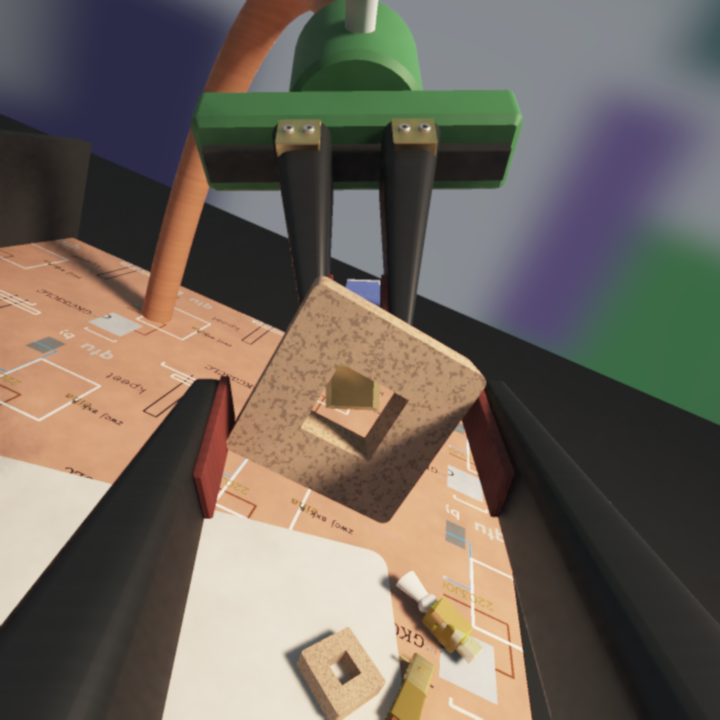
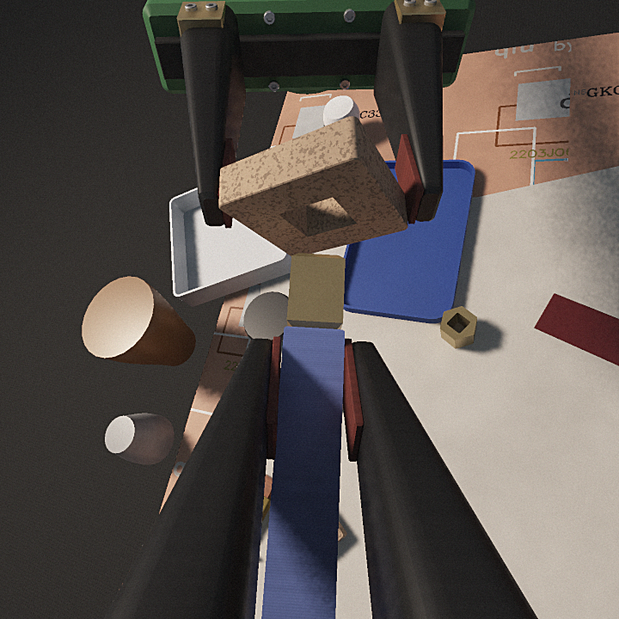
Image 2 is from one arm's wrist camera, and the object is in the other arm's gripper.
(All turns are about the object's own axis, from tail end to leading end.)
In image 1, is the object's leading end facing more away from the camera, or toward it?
away

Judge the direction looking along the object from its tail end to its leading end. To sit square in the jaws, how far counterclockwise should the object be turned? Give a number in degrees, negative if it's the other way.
29.3

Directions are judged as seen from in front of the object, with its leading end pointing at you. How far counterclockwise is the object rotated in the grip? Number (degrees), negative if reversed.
29.3
